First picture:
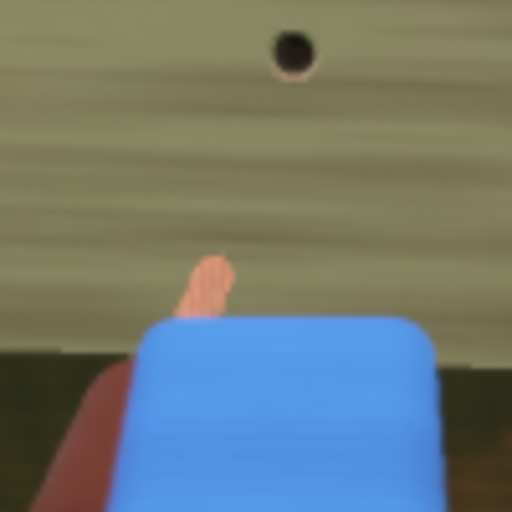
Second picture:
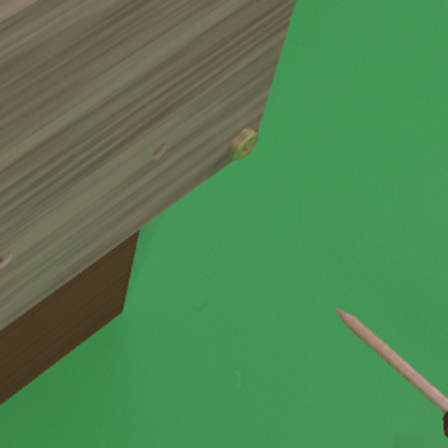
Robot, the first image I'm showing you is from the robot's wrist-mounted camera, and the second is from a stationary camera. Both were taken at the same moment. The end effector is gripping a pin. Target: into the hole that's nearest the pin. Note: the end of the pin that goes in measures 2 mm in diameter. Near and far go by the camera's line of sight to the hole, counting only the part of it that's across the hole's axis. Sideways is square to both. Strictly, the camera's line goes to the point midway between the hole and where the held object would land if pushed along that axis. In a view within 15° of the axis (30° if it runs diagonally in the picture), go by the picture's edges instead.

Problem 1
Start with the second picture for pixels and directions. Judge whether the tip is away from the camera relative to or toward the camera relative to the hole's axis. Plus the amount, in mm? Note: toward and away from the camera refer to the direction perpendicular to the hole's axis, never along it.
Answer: toward, 0.8 mm
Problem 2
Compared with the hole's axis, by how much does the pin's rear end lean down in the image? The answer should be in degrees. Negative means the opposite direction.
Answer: 1.3
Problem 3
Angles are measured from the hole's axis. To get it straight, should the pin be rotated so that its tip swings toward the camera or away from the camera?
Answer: Toward the camera
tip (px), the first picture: (221, 257)
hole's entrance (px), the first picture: (293, 56)
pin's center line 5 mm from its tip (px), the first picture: (208, 288)
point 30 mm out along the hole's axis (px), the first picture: (259, 205)
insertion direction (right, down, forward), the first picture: [0.04, -0.23, 0.97]
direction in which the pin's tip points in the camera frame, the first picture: [0.08, -0.21, 0.97]
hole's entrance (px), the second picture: (159, 151)
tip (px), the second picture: (335, 308)
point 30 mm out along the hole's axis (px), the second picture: (297, 267)
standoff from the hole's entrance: 38.7 mm
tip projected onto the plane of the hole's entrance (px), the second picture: (154, 155)
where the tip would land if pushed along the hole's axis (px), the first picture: (273, 54)
